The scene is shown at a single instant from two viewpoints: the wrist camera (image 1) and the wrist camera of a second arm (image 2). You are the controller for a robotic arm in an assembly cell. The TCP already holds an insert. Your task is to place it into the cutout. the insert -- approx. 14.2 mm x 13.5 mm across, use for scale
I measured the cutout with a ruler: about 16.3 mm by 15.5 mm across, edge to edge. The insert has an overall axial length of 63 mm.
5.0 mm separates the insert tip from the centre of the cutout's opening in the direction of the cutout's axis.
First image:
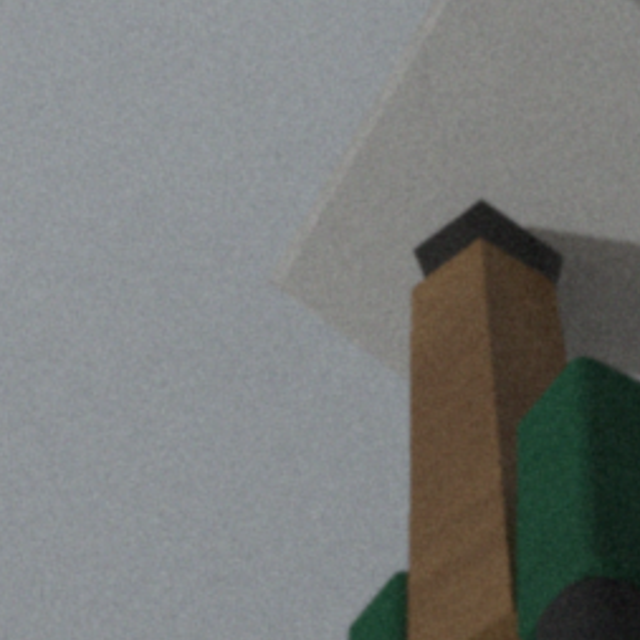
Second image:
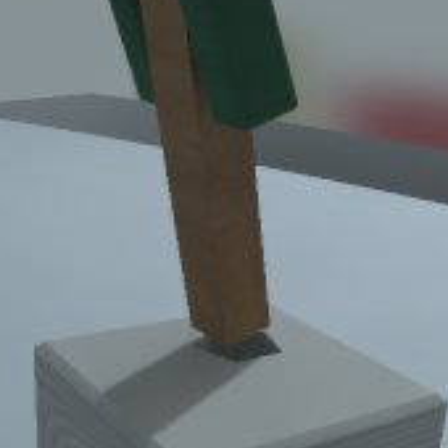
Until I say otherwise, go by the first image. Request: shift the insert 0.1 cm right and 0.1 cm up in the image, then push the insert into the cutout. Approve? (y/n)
No. That move goes the wrong way. Swing the insert's rear end 21° left, pivoting on its tip. Turn it 3° counterclockwise, as seen from its rear end. Move the insert 0.1 cm left and 0.1 cm up in the image. Then slide it straight in.
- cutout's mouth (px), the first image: [489, 277]
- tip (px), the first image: [483, 307]
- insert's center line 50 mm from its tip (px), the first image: [506, 590]
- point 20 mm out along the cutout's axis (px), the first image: [419, 360]
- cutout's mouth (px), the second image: [237, 343]
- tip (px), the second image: [231, 318]
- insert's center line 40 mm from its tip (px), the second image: [206, 118]
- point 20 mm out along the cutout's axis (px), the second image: [245, 237]
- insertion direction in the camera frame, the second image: [-0.07, 0.94, 0.32]
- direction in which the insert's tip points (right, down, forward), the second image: [0.08, 0.79, 0.61]
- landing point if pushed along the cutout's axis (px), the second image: [230, 344]
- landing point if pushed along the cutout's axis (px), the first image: [499, 287]
